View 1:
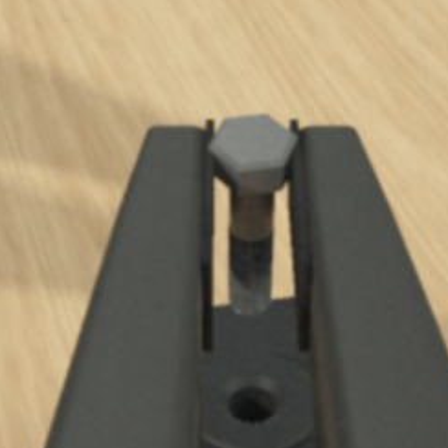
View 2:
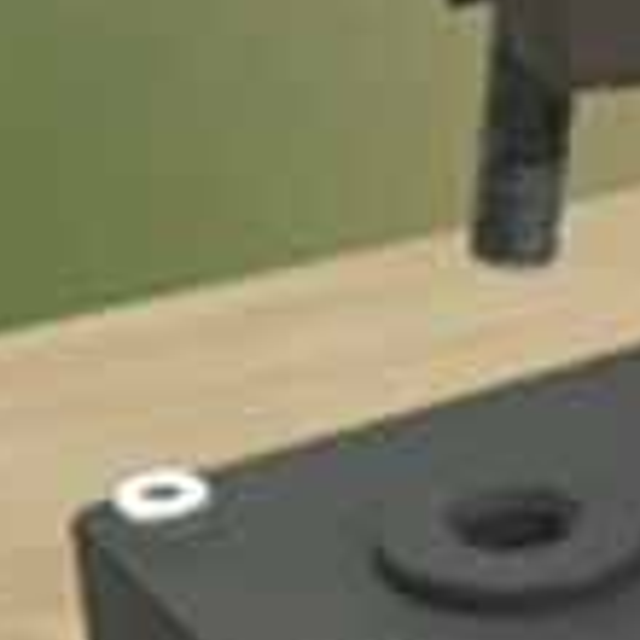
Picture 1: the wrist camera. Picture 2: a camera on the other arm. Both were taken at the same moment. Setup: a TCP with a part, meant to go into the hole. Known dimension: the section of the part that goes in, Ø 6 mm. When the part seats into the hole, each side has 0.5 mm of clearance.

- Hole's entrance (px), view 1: (252, 398)
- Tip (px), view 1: (249, 298)
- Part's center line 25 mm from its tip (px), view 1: (252, 163)
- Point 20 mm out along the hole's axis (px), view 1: (253, 287)
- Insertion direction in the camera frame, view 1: [0.00, 0.89, 0.46]
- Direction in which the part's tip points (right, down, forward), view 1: [0.00, 0.80, 0.60]
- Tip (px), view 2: (511, 255)
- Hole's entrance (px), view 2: (514, 517)
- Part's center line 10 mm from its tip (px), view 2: (528, 103)
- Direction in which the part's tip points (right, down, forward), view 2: [-0.10, 0.89, 0.44]
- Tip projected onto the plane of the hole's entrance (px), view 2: (529, 518)
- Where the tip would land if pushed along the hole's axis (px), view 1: (248, 403)

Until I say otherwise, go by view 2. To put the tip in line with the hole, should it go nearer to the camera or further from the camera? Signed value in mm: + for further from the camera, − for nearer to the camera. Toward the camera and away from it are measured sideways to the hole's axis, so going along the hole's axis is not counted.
0

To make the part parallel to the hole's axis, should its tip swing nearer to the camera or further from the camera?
Further

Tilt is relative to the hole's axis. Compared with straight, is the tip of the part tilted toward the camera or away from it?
The tip is tilted 3° toward the camera.

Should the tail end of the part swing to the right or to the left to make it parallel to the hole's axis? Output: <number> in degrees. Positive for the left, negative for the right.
9

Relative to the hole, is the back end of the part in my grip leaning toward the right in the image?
Yes

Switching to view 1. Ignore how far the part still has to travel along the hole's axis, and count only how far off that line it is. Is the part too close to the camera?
Yes.

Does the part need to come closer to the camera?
No.
